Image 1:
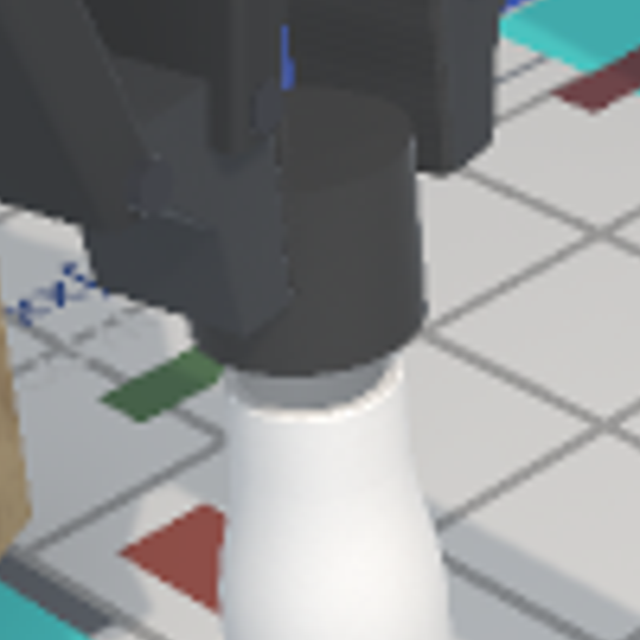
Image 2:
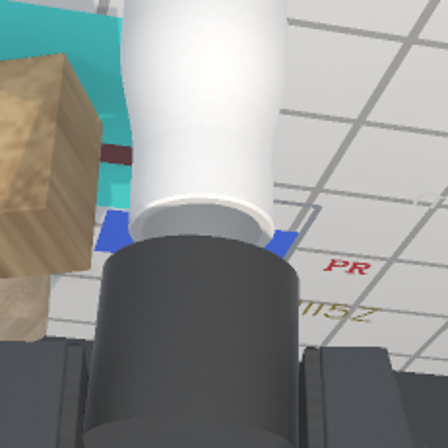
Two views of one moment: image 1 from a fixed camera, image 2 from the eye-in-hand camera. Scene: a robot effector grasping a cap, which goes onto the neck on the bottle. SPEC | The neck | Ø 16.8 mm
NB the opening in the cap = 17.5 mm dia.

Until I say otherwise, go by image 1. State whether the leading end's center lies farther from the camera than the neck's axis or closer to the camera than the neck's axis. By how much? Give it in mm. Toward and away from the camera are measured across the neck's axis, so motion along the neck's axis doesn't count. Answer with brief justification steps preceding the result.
Image 1: leading end at (308, 319), neck at (312, 369)
Image 2: leading end at (200, 276), neck at (201, 232)
Let g be the gap along the axis, d the offset away from image 1's camera, and s the offset to the right in image 1
s ≈ 0.0 mm
In image 1 it looks 4.5 mm out along the axis: 0.85 g + 0.53 d = 4.5
In image 2 it looks 0.0 mm across the axis (right is positive): -0.78 d - 0.62 s = 0.0
Solving: g = 5.3 mm, d = 0.0 mm
Final answer: 0.0 mm
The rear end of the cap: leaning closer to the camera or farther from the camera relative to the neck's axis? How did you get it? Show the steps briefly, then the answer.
If it were straight, the cap would be seen about 58° from end-on
It's seen about 62° from end-on
Its rear end leans 62 - 58 = 4° farther from the camera, so its leading end points closer to the camera
Final answer: farther
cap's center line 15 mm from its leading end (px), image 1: (293, 171)
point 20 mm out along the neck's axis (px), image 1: (294, 179)
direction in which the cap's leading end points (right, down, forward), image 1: [0.07, 0.88, 0.47]
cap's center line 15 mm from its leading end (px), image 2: (191, 417)
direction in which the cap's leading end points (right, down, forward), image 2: [0.05, -0.78, 0.62]
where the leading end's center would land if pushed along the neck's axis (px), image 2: (201, 232)
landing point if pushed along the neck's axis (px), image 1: (312, 369)
